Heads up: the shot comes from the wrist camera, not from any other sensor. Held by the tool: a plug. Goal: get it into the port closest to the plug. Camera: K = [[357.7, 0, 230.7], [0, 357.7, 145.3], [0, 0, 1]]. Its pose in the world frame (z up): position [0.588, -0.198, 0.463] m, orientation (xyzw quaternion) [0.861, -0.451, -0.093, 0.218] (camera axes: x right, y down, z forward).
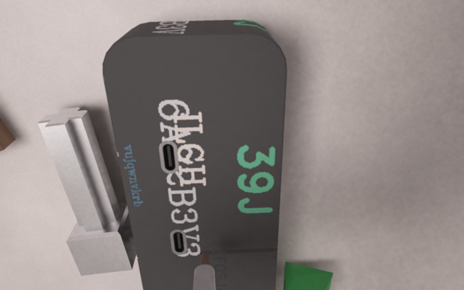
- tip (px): x=205, y=263
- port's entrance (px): x=178, y=242
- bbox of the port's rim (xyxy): [173, 231, 184, 252]
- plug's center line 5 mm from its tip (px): x=205, y=274
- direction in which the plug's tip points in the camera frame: [-0.04, -0.37, 0.93]
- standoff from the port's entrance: 9.0 mm
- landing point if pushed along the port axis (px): x=206, y=243
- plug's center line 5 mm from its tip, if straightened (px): x=205, y=275
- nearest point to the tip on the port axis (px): x=176, y=262
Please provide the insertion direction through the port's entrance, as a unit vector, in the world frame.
[0.00, 0.00, -1.00]
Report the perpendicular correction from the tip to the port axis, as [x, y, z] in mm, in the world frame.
[-4.8, 7.8, 0.0]
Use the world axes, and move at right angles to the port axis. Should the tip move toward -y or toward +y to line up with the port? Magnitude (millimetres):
7.8 mm +y
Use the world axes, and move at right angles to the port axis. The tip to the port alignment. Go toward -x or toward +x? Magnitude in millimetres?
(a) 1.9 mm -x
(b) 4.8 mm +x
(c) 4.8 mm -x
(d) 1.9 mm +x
c
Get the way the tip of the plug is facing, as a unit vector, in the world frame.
[-0.09, -0.05, -0.99]
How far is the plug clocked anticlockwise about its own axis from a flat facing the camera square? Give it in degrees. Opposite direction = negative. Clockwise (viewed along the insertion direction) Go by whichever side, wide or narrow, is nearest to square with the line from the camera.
4
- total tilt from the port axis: 6°
